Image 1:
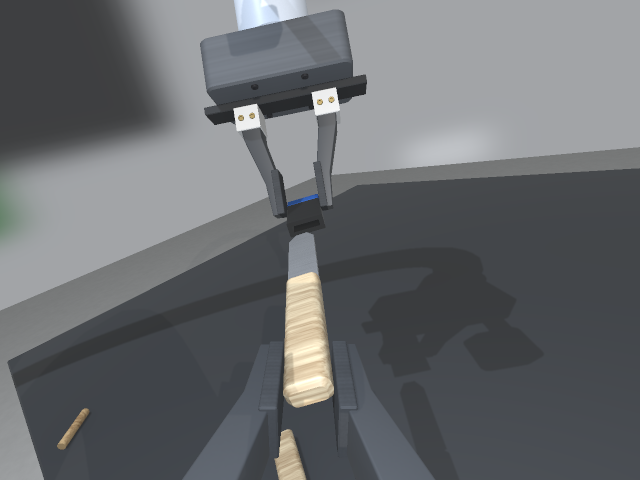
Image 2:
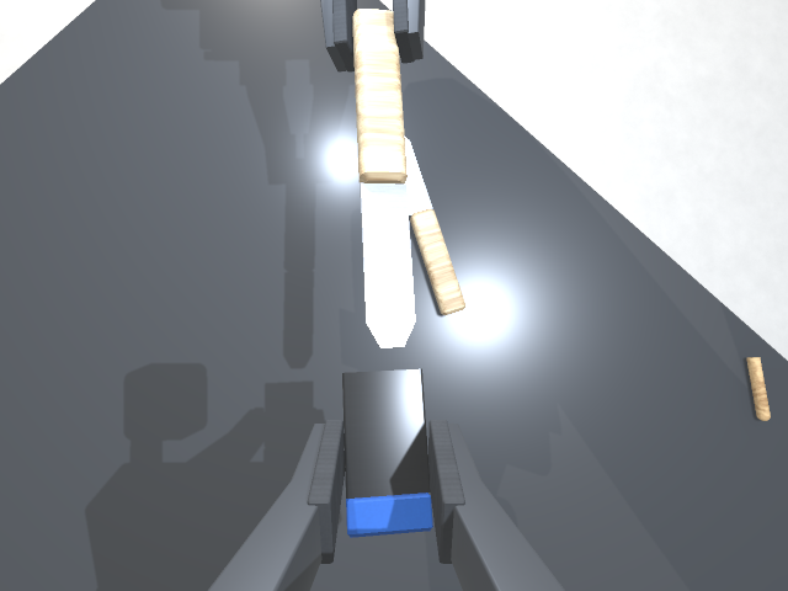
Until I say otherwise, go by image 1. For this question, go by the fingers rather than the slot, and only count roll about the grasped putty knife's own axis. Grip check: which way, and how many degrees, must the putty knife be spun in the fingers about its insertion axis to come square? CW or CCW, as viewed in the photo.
CW 19°

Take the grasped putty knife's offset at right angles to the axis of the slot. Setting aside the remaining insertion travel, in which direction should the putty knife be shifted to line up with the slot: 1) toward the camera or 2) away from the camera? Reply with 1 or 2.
1

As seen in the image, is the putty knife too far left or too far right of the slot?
Too far left

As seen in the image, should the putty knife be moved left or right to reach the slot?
Right
